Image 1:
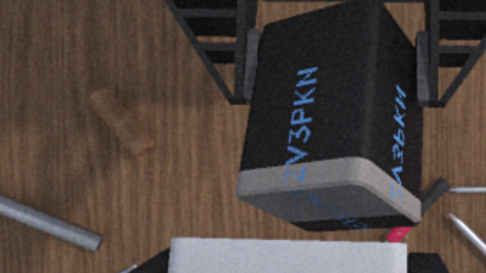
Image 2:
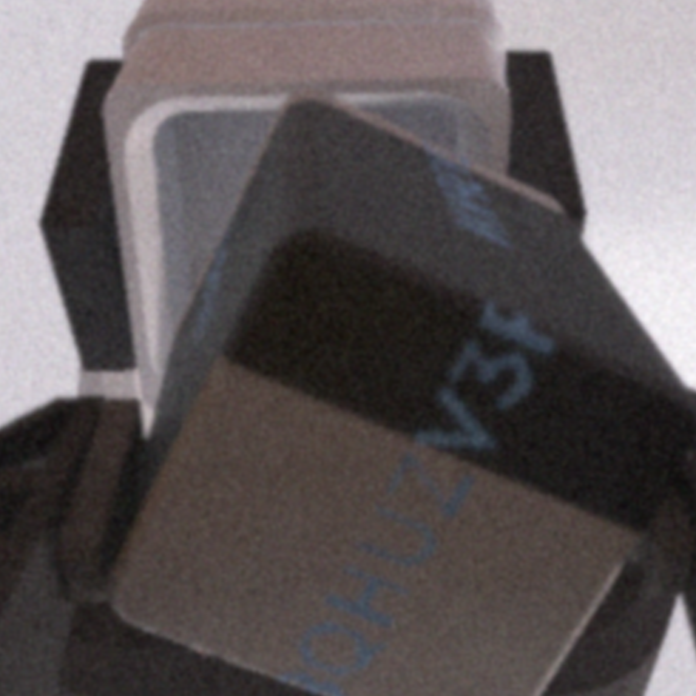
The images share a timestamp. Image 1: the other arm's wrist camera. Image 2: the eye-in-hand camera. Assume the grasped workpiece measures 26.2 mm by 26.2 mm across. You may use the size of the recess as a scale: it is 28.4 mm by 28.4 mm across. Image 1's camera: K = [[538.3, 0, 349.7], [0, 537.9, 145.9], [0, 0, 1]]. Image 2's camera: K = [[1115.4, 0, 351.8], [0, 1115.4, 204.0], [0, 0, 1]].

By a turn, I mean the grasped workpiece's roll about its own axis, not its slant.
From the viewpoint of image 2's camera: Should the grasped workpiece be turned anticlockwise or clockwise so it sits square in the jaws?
anticlockwise
